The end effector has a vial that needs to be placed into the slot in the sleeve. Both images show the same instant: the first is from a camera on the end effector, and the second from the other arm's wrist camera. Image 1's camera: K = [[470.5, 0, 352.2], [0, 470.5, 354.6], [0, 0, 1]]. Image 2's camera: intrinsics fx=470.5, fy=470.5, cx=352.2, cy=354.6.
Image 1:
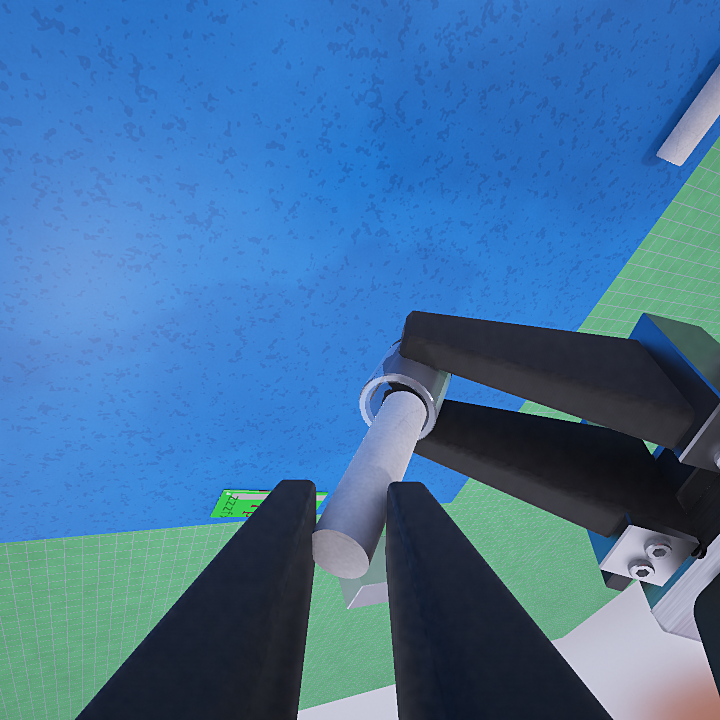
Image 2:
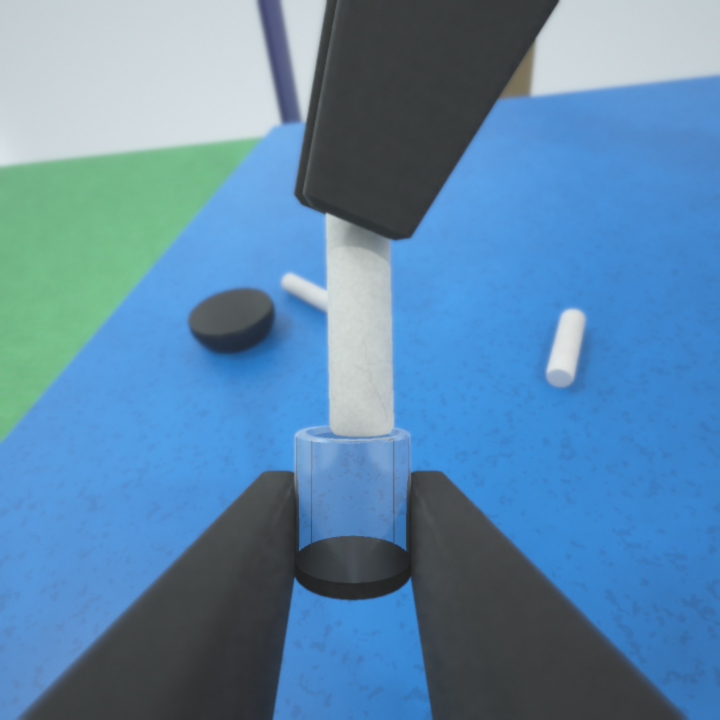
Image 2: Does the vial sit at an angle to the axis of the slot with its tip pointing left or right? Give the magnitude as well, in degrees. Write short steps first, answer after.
Tip at (362, 431)
30 mm back along its center line: (358, 253)
If it were straight, that would be at (361, 253)
The difference has a component of 3.5 px left
At about 5.93 px/mm, that's 3.5 / 5.93 = 0.6 mm
Its back end leans asin(0.6 / 30) = 1° that way, so its tip points right
Answer: Right, 1°
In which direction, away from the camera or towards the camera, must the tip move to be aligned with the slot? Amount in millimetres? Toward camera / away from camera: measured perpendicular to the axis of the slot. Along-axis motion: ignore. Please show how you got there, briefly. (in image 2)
Image 2: tip at (362, 431), slot at (352, 431)
Image 1: tip at (405, 408), slot at (396, 410)
Let g be the gap along the axis, d the offset away from image 2's camera, and s the offset to the right in image 2
s ≈ 1.6 mm
In image 2 it looks 0.0 mm out along the axis: 0.99 g + 0.14 d = 0.0
In image 1 it looks 1.8 mm across the axis (right is positive): -0.99 d - 0.13 s = 1.8
Solving: g = 0.3 mm, d = -2.0 mm
Answer: Away, 2.0 mm
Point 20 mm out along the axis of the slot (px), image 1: (371, 459)
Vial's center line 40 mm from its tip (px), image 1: (348, 531)
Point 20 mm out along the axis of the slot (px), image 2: (352, 315)
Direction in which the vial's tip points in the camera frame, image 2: [0.02, 1.00, -0.01]
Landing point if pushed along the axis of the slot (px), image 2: (362, 433)
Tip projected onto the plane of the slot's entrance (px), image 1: (405, 407)
